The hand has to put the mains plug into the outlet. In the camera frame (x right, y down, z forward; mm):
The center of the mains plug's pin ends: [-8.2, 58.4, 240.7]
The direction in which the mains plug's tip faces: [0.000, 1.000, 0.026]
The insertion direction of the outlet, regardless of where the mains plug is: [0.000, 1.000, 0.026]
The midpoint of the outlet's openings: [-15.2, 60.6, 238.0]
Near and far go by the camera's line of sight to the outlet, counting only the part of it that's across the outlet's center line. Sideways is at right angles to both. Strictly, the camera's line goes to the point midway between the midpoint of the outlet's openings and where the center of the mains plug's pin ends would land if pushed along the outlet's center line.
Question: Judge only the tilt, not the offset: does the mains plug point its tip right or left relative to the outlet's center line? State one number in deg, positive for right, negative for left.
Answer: 0
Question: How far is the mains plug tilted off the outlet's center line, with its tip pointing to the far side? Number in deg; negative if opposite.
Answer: 0
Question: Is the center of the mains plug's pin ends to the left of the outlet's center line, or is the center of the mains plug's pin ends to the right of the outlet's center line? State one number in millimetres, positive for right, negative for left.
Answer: 7
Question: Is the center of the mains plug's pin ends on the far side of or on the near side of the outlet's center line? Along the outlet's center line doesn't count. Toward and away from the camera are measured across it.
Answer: Far side
